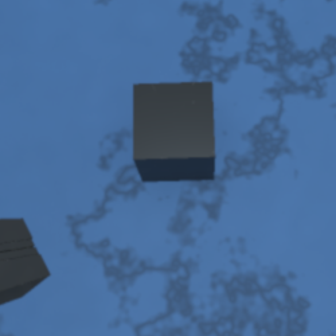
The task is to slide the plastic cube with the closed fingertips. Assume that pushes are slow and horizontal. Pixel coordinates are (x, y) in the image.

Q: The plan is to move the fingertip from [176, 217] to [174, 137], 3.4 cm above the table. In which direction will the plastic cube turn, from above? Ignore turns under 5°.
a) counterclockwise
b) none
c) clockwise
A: b
